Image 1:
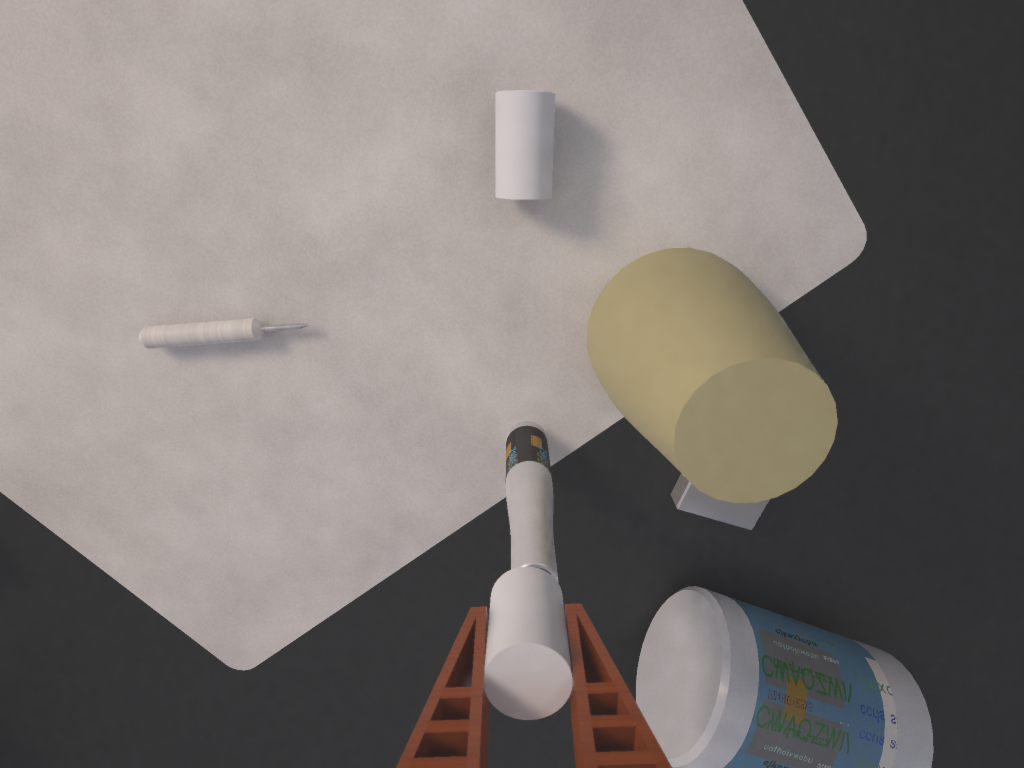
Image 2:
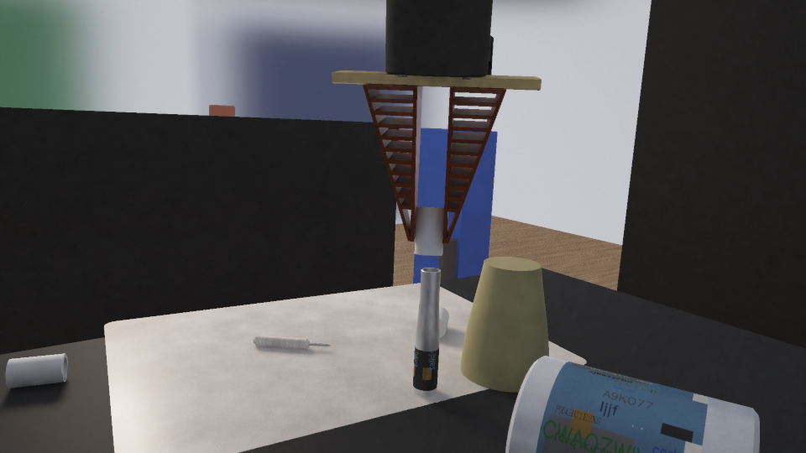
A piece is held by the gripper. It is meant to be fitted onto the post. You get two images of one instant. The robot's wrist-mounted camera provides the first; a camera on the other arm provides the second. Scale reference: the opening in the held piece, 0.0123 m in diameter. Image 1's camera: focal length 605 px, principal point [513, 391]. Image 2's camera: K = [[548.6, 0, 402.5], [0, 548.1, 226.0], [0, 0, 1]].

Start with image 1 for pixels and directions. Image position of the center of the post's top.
[534, 582]

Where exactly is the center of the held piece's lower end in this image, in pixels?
[526, 598]

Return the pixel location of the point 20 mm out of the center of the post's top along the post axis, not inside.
[538, 643]

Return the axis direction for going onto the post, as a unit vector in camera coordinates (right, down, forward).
[-0.01, -0.39, 0.92]

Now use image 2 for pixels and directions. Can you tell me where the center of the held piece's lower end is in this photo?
[428, 254]

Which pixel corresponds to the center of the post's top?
[431, 269]

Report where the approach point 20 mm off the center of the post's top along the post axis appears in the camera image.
[432, 237]

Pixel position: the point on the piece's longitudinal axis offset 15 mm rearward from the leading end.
[429, 229]

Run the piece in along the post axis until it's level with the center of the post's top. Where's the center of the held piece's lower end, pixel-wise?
[427, 268]

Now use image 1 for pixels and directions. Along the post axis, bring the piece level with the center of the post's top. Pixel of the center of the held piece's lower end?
[525, 574]

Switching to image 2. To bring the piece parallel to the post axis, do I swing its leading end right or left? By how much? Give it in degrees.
0.2° left

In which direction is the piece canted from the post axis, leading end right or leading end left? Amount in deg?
0.2° right

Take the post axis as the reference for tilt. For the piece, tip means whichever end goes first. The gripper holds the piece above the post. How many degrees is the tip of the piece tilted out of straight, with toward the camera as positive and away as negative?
+9.6°

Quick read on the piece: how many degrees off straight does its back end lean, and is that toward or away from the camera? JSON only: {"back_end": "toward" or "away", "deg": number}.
{"back_end": "away", "deg": 9.6}

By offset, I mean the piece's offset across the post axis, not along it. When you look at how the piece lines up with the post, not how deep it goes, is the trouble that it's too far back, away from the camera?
Yes

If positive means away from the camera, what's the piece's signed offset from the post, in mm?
+3.0 mm

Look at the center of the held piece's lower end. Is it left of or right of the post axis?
left

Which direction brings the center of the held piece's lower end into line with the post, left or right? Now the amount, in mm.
2.1 mm right

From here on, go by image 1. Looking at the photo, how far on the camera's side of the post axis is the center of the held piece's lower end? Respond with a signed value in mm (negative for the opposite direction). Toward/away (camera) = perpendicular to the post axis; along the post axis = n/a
+2.9
